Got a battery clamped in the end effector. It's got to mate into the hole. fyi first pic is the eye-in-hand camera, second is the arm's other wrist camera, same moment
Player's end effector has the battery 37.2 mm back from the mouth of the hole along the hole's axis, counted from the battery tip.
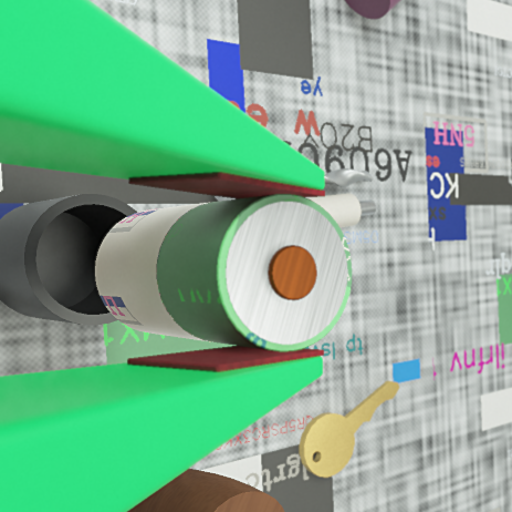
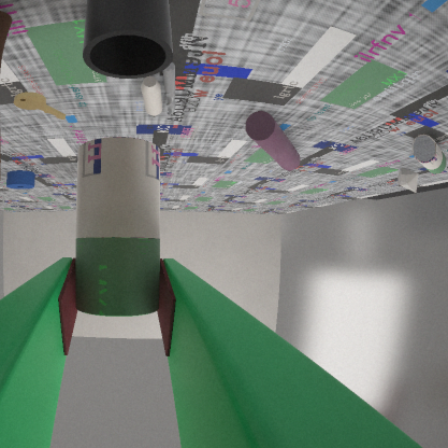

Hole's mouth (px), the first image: [95, 259]
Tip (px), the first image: [157, 271]
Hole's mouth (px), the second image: [127, 57]
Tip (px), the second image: [118, 150]
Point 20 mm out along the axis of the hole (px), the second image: [127, 104]
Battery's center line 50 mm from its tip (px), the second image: [117, 308]
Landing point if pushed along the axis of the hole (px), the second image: [120, 54]
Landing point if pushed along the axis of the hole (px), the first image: [89, 270]
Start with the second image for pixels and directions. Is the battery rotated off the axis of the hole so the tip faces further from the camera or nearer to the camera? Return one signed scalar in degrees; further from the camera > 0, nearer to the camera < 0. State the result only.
1
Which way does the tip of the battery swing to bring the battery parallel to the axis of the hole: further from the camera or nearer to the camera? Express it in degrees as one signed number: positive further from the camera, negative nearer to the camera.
-1
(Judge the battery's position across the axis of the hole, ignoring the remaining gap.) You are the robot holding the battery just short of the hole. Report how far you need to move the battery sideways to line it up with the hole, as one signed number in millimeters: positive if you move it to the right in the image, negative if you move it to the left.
+3 mm
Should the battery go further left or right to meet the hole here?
right
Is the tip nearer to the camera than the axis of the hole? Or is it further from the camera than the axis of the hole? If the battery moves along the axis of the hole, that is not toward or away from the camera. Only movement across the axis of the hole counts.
Nearer
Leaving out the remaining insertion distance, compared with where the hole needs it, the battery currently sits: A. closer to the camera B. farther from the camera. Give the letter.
A
